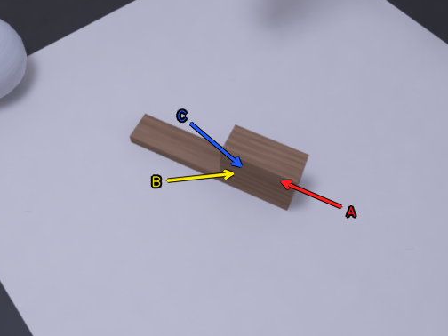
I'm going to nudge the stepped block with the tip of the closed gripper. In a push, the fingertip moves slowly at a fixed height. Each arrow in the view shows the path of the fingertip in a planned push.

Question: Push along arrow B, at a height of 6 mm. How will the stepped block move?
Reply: It slides, and turns clockwise by about 10° (seen from above).
